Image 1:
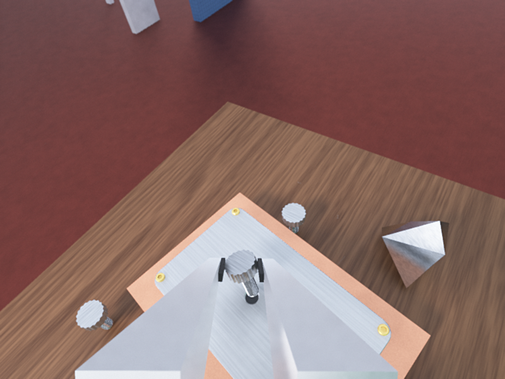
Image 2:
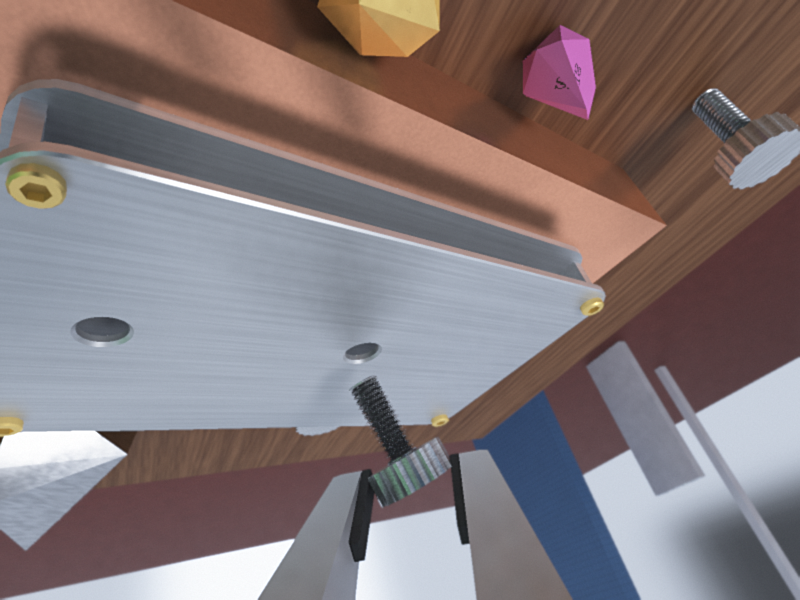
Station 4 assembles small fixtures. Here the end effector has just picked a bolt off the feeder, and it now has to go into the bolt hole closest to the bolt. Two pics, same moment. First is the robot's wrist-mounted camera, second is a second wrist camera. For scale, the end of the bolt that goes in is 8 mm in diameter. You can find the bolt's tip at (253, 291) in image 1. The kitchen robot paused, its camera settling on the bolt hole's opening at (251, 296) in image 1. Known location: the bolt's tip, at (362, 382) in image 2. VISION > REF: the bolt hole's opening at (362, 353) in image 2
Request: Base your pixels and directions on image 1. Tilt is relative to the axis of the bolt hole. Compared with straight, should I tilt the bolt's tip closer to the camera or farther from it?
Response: Farther from the camera.
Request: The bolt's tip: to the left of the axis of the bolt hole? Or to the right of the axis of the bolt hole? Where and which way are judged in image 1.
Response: Right
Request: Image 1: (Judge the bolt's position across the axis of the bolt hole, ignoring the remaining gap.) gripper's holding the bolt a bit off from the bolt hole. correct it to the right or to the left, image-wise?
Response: to the left
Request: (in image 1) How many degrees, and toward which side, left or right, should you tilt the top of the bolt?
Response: 5.8 degrees, right
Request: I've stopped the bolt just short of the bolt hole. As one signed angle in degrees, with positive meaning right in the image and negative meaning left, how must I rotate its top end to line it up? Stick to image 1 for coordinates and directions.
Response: 5.8°
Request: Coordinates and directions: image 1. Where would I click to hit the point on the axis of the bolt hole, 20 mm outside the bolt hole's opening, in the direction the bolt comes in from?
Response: (248, 285)
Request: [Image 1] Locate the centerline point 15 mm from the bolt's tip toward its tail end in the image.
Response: (245, 275)
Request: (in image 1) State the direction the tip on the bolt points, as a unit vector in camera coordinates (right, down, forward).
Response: [0.30, 0.80, 0.52]
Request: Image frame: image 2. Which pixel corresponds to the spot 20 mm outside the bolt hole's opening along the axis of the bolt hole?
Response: (382, 428)
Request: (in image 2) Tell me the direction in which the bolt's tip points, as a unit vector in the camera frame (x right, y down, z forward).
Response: [-0.49, -0.84, 0.24]
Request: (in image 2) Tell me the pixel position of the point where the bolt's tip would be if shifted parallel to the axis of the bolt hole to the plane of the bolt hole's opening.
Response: (356, 356)
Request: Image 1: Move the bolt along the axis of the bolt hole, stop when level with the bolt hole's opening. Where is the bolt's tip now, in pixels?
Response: (254, 295)
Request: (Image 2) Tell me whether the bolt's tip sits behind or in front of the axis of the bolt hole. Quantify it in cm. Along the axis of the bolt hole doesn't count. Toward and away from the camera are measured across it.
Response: 0.08 cm behind
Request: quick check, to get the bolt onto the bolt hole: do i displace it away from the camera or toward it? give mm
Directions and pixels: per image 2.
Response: toward the camera, 0.8 mm
